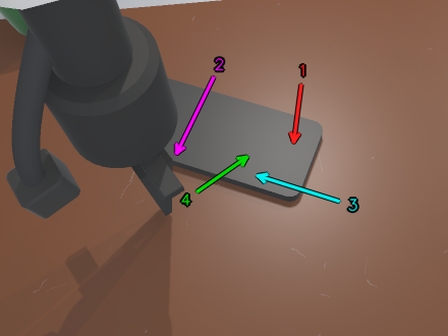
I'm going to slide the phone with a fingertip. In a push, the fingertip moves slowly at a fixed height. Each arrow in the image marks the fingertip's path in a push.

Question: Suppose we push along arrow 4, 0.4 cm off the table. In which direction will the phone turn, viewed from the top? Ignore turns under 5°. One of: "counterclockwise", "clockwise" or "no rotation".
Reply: counterclockwise
